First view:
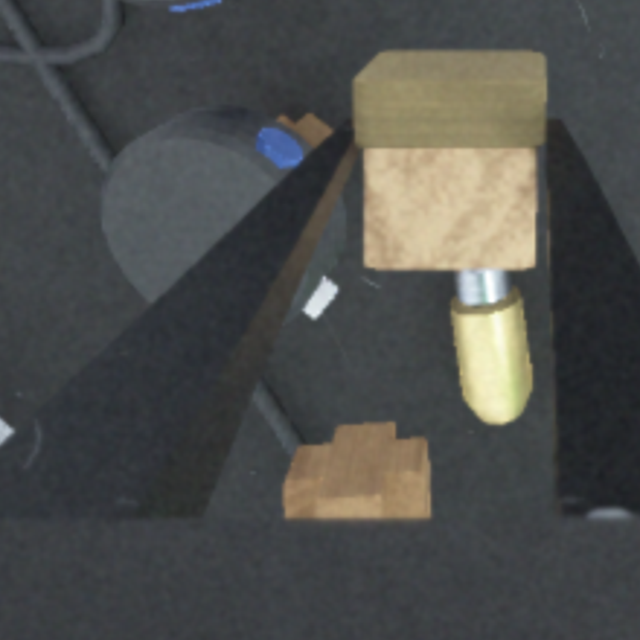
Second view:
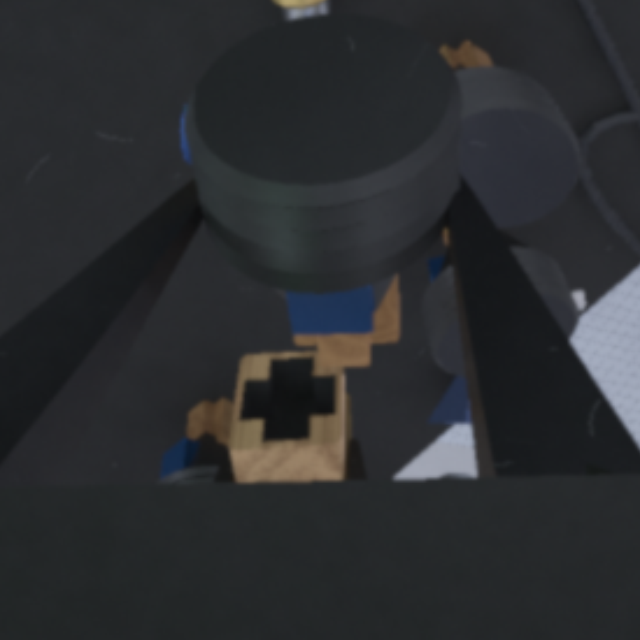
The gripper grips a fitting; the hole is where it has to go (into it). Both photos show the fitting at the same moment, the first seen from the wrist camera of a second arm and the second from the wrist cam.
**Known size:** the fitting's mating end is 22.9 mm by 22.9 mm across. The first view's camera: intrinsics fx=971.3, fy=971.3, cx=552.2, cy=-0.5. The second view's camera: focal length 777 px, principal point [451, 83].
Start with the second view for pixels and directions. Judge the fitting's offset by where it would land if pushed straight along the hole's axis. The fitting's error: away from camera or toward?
Toward the camera.
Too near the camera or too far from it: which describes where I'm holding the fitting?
Too near the camera.
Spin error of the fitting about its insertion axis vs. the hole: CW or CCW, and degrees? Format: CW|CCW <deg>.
CW 3
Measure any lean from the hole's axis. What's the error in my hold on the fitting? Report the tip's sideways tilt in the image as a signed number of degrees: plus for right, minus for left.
2°
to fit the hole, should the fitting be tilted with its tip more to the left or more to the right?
left
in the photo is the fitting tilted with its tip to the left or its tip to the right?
right
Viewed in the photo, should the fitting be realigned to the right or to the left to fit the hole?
Left
